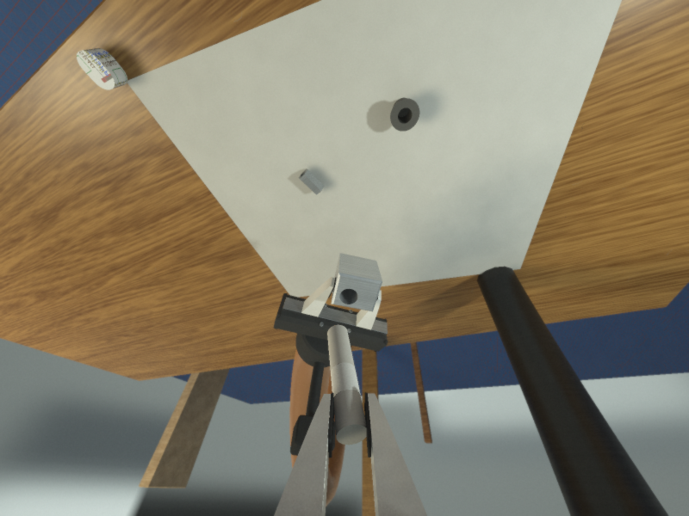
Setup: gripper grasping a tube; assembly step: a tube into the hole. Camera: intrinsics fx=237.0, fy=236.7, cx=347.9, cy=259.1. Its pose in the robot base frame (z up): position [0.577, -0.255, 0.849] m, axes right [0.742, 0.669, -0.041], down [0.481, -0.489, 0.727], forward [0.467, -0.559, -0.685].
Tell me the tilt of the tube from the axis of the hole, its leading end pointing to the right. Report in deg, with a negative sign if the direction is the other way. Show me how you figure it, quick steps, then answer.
Leading end at (337, 332)
50 mm back along its center line: (346, 394)
If it were straight, that would be at (333, 395)
The difference has a component of 12.5 px to the right
At about 1.88 px/mm, that's 12.5 / 1.88 = 6.6 mm
Its back end leans asin(6.6 / 50) = 8° that way, so its leading end points to the left
Answer: -8
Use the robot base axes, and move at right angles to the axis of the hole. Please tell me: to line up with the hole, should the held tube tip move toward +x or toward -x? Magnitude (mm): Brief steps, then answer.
Move to the right ≈ 8.9 mm, along [0.76, 0.65, -0.04]
Move away from the viewer ≈ 5.4 mm, along [0.61, -0.68, 0.41]
x: 8.9 × 0.76 + 5.4 × 0.61 = 10.1 mm
Answer: +x, 10.1 mm
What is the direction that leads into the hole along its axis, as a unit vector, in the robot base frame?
[0.24, -0.33, -0.91]
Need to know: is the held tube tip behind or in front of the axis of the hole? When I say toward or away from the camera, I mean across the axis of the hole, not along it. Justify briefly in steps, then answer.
Leading end at (337, 332), hole at (348, 296)
Gap along the axis ≈ 57.4 mm
Pushed straight in, it lands at (339, 291)
Its miss has a component of 4.9 px toward the viewer
Scale that way ≈ 0.91 px/mm
Offset = 4.9 / 0.91 = 5.4 mm
Answer: In front
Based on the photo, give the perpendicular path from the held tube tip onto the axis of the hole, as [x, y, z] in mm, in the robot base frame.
[10.0, 2.1, 1.9]
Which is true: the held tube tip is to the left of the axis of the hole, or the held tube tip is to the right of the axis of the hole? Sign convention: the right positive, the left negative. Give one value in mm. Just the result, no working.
-8.9
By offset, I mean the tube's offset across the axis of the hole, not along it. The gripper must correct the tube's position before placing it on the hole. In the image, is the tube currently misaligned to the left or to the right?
To the left
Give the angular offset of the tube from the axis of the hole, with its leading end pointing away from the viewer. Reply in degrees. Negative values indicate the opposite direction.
0
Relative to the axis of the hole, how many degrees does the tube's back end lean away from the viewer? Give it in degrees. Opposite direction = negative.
0
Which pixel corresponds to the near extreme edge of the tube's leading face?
(337, 324)
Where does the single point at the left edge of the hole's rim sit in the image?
(339, 296)
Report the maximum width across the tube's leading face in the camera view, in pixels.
18 px
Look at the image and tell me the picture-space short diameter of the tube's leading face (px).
14 px
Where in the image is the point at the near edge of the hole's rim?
(349, 288)
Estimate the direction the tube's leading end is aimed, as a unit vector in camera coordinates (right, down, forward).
[-0.14, -0.39, 0.91]
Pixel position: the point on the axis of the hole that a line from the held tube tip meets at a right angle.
(349, 338)
